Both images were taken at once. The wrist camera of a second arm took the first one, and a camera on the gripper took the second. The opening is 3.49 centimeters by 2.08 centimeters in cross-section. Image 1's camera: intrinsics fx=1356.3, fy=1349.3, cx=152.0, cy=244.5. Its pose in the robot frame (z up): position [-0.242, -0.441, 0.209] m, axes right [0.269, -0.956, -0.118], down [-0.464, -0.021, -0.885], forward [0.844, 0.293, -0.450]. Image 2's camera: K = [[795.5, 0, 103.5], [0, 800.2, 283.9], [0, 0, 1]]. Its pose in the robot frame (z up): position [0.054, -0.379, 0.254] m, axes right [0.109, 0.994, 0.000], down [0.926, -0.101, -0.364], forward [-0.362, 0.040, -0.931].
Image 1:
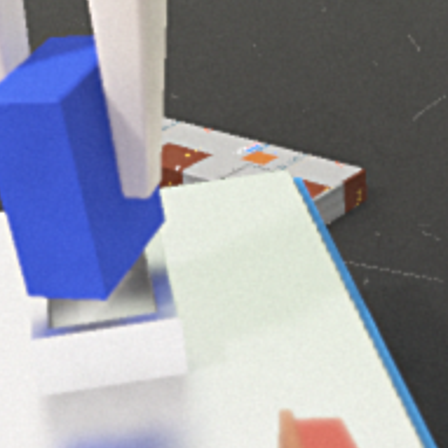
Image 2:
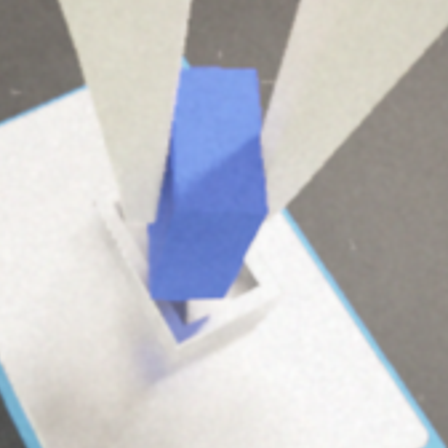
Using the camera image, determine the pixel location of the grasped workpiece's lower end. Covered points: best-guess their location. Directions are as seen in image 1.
(99, 259)
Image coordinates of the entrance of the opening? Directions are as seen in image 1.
(97, 277)
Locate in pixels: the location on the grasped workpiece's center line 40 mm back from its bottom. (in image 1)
(55, 72)
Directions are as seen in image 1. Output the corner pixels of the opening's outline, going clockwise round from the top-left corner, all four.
(43, 246), (141, 232), (158, 311), (48, 328)
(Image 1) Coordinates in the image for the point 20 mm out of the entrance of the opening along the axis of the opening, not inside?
(83, 187)
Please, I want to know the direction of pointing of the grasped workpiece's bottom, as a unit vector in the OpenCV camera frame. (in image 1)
[0.19, 0.87, 0.46]
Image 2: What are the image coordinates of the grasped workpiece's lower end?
(183, 238)
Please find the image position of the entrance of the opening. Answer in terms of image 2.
(185, 243)
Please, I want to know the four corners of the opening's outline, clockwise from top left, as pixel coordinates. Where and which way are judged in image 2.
(111, 203), (186, 167), (262, 286), (183, 326)
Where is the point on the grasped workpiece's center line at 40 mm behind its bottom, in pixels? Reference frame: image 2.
(216, 139)
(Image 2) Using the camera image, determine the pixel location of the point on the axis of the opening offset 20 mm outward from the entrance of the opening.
(194, 204)
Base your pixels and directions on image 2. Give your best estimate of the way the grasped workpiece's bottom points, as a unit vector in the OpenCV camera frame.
[-0.06, 0.40, 0.91]
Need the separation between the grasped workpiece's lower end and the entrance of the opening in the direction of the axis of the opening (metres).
0.0039 m
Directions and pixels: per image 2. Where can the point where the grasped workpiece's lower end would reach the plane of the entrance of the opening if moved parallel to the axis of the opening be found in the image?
(182, 245)
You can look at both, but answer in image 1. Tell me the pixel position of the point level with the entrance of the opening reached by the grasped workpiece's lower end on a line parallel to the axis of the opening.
(102, 276)
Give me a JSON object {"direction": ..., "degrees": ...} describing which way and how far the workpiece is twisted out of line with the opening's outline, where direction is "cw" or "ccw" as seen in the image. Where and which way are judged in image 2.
{"direction": "cw", "degrees": 28}
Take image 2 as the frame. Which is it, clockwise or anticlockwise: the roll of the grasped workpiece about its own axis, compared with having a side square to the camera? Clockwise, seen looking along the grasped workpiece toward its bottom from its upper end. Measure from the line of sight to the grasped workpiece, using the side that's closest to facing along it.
Anticlockwise
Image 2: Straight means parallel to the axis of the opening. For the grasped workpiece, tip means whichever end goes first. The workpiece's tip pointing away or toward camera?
toward
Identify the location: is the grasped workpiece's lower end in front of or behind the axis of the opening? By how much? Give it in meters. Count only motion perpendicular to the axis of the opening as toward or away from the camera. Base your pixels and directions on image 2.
In front, 0.0007 m
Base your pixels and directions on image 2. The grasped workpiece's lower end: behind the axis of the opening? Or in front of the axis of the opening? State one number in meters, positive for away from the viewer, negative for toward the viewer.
-0.0007
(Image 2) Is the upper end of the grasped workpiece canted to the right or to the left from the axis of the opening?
Right
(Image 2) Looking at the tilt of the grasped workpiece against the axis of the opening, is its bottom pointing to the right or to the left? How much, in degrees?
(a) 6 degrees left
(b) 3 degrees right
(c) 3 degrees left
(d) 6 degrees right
c
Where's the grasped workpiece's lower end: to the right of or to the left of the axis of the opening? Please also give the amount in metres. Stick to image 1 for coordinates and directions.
Right, 0.0010 m
